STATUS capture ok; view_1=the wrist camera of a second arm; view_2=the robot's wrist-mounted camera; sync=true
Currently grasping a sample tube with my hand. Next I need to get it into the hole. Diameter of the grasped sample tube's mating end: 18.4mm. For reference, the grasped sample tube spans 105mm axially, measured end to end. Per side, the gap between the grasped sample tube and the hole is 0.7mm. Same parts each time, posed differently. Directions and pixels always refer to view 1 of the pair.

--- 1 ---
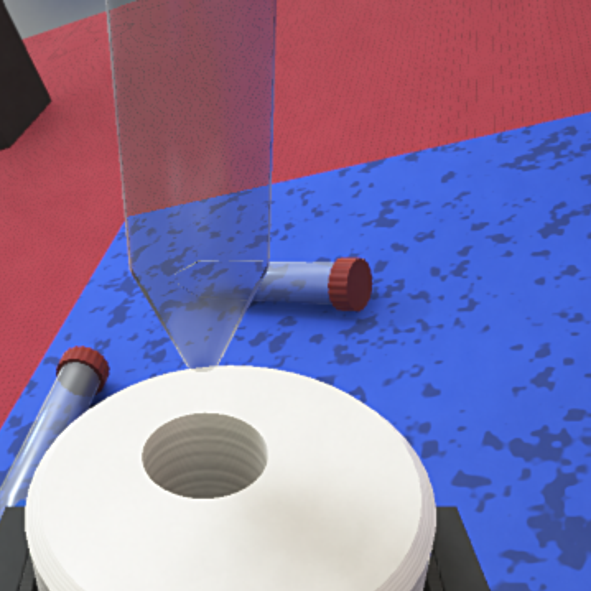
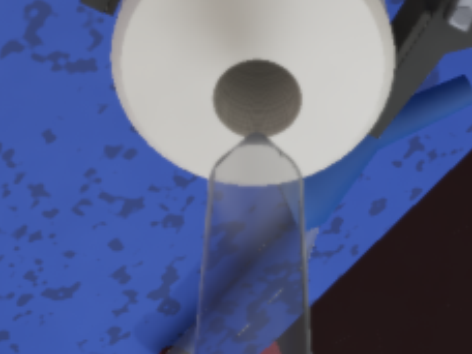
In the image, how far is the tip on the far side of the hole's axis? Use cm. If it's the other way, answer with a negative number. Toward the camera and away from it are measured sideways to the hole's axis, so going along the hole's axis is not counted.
0.00
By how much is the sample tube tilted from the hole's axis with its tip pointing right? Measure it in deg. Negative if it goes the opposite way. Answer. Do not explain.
0
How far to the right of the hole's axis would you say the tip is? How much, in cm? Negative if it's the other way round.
0.00
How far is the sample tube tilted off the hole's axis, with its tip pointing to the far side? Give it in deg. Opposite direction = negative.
0
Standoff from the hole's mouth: 1.76 cm

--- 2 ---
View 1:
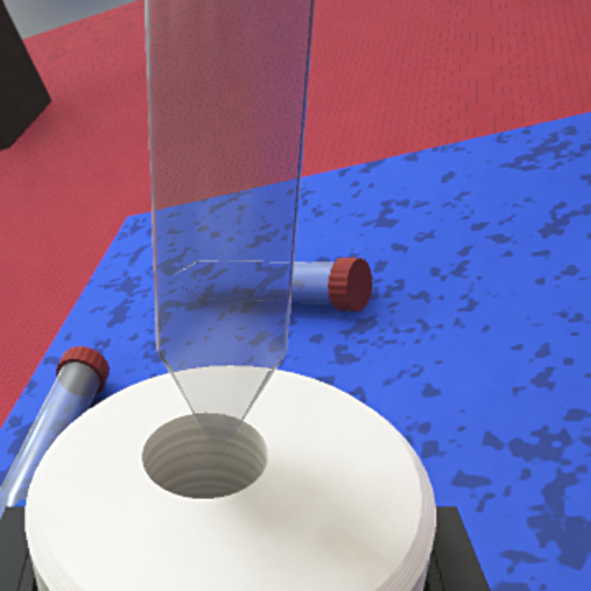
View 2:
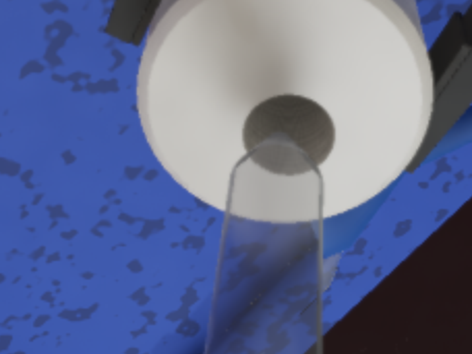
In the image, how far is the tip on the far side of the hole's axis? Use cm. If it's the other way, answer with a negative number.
-0.05
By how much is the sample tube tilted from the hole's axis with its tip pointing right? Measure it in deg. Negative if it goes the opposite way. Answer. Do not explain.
-2
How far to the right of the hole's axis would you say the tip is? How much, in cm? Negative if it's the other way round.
+0.23
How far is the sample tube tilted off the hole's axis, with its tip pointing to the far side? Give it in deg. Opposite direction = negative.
-1
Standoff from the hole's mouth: 0.47 cm

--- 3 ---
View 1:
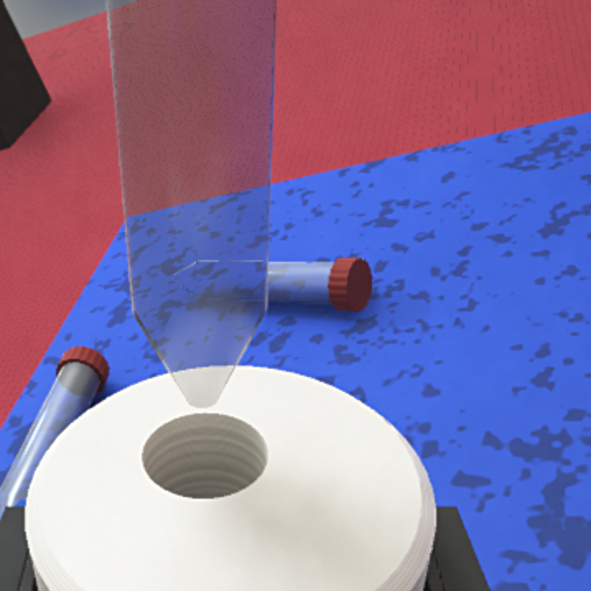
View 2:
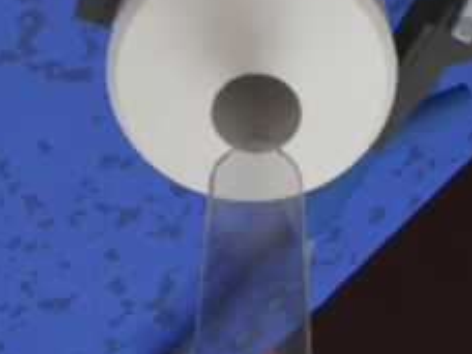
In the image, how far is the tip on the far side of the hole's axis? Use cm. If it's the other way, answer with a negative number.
+0.01
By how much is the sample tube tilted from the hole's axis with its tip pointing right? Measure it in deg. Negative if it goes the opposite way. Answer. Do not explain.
0
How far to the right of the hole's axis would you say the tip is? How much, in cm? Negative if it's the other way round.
-0.02
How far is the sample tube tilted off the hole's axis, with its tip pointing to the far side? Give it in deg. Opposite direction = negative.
0
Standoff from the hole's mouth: 1.09 cm

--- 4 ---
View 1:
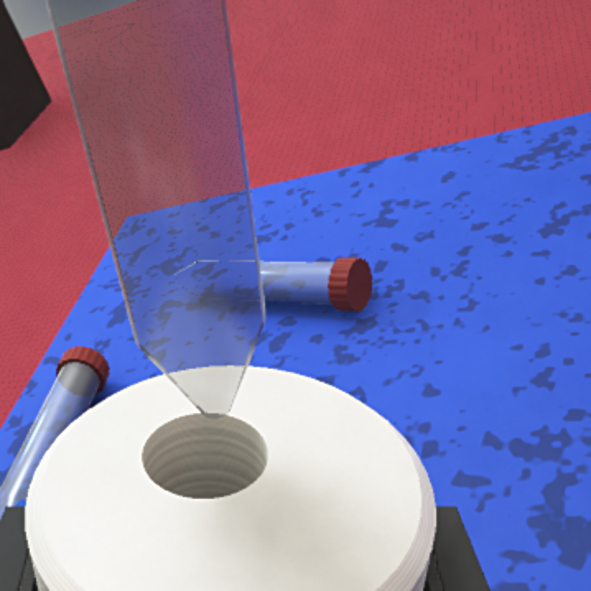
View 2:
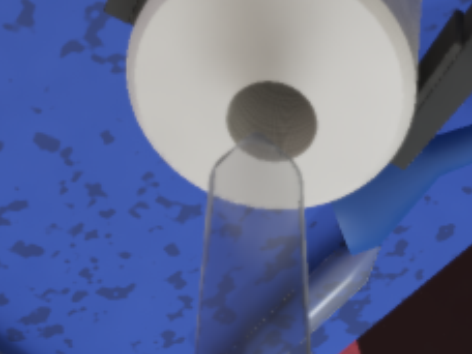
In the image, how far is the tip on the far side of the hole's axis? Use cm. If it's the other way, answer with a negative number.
+0.05
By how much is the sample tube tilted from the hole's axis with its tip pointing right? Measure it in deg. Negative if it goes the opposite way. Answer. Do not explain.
+7
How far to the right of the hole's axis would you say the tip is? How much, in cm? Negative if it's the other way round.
+0.19
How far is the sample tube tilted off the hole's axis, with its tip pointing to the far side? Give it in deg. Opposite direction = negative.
+3
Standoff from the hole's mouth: 0.87 cm

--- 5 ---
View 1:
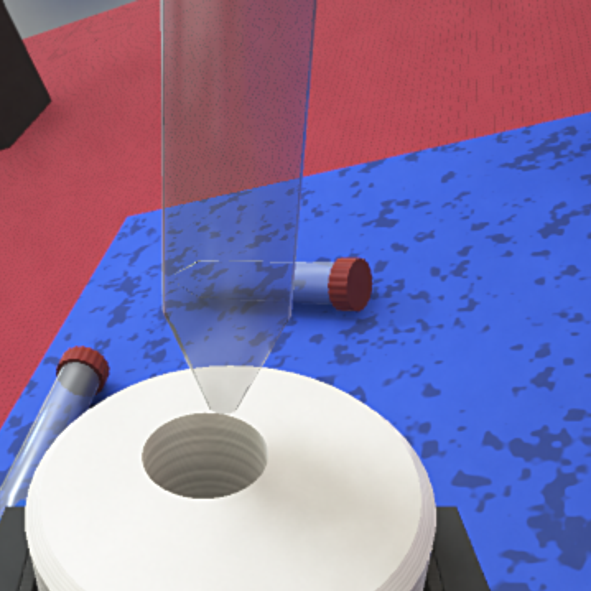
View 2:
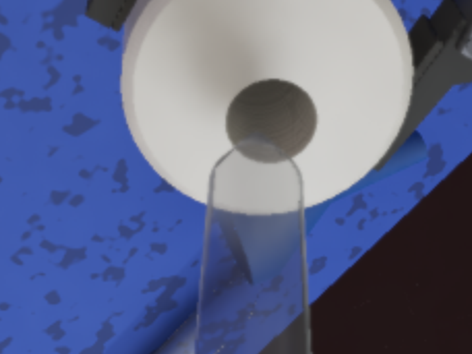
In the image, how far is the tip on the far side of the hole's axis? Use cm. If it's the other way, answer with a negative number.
+0.25
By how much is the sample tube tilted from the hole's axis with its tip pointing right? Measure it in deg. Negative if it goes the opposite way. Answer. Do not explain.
-2
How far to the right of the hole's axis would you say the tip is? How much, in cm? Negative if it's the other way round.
+0.30
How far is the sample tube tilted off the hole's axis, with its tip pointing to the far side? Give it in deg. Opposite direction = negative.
-7
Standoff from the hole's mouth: 0.74 cm
